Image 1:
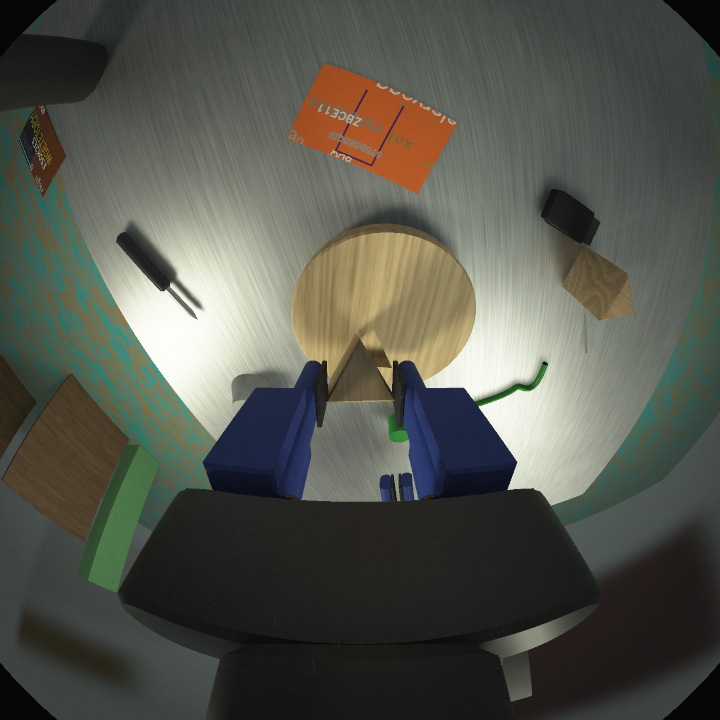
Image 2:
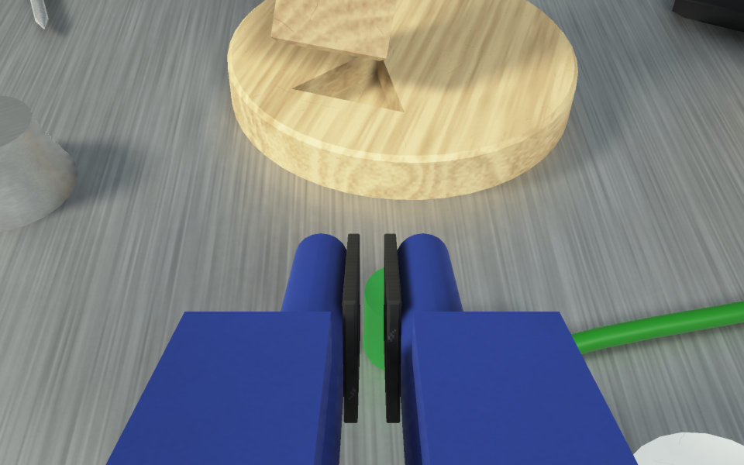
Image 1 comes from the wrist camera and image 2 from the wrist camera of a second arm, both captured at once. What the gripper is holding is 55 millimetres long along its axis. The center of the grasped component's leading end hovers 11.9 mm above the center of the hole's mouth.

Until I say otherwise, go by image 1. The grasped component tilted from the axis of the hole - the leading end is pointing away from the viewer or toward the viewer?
Away

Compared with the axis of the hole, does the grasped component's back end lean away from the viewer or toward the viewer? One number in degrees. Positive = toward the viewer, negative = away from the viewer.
+31

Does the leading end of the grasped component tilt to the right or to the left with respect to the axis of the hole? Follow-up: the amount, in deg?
Left, 3 degrees

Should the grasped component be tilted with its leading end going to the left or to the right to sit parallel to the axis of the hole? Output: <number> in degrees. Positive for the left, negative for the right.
-3

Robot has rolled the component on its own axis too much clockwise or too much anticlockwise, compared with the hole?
anticlockwise

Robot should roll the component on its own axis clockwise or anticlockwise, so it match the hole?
clockwise

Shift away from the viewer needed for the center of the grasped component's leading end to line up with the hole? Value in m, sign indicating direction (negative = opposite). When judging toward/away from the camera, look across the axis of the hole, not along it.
-0.0007

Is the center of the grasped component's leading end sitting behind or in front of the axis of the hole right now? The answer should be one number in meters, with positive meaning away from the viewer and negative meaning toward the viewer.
+0.0007

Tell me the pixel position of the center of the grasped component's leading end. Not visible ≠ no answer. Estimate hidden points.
(356, 364)

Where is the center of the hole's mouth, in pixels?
(367, 353)

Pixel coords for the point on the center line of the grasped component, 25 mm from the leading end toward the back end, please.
(357, 371)

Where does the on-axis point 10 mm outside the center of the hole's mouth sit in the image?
(368, 362)

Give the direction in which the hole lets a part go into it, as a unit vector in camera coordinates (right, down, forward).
[0.00, -0.63, 0.78]

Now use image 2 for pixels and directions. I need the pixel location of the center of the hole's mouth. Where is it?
(358, 81)

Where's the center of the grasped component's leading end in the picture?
(333, 50)

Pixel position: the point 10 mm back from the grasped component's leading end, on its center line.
(338, 20)

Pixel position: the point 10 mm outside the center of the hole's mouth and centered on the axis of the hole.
(358, 57)

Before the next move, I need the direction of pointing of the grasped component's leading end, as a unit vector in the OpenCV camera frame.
[-0.17, 0.95, 0.26]

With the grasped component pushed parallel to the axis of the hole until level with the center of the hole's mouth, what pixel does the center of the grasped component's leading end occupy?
(334, 80)

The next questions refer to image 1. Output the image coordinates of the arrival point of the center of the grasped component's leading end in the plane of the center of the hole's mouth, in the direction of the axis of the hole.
(356, 354)

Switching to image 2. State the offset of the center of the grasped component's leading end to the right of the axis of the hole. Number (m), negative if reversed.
-0.0084

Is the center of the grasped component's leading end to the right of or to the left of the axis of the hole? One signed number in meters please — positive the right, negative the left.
-0.0084
